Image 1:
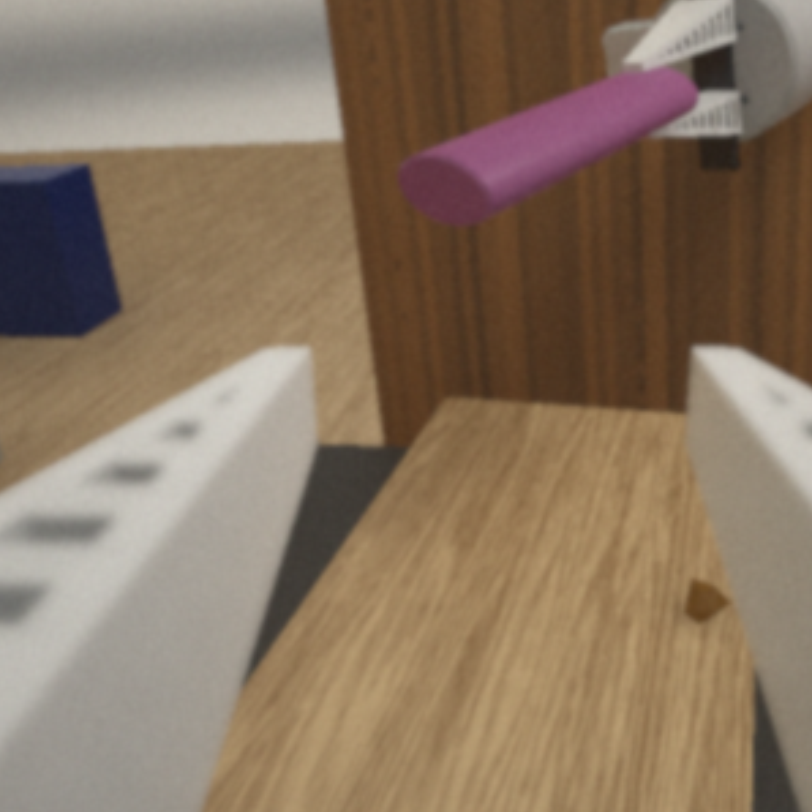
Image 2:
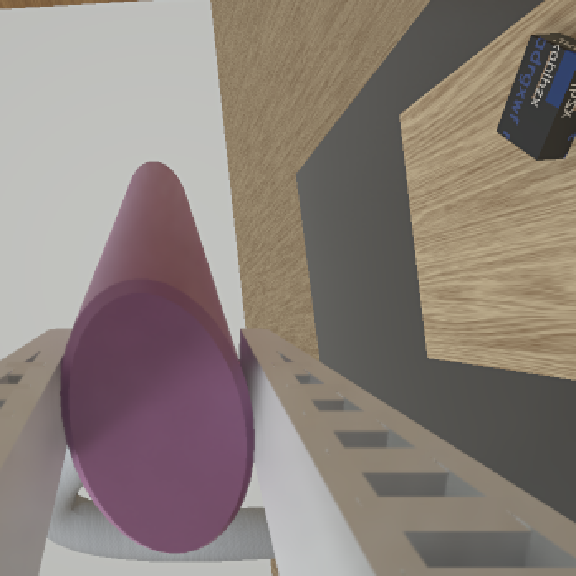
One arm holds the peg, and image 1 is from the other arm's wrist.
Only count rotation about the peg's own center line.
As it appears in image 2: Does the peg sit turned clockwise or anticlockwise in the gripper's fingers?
Anticlockwise

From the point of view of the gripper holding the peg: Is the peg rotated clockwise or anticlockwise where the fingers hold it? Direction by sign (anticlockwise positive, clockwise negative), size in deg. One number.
10
